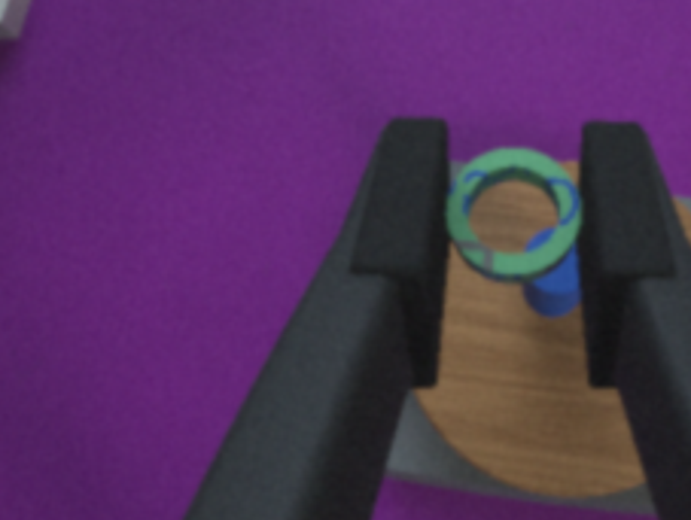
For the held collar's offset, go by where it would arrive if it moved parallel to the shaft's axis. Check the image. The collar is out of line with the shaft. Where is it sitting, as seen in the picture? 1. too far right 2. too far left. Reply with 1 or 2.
2
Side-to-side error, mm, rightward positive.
-9 mm
